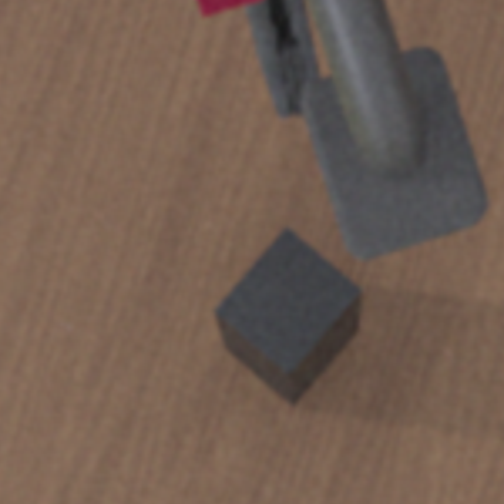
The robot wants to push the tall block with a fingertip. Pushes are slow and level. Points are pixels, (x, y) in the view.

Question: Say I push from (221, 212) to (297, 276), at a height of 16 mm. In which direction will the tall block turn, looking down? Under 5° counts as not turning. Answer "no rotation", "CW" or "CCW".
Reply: CW
